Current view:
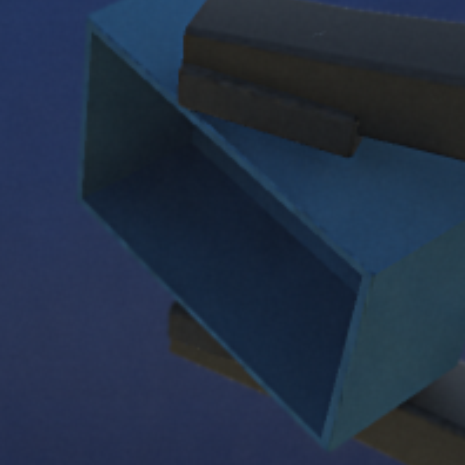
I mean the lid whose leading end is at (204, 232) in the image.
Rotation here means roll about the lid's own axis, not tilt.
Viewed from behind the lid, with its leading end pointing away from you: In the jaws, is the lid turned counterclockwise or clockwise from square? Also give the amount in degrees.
Counterclockwise, 4 deg
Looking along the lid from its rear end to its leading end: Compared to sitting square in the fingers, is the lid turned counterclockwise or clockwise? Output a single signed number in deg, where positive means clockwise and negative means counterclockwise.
-4
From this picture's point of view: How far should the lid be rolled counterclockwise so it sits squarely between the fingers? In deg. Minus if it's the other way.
4
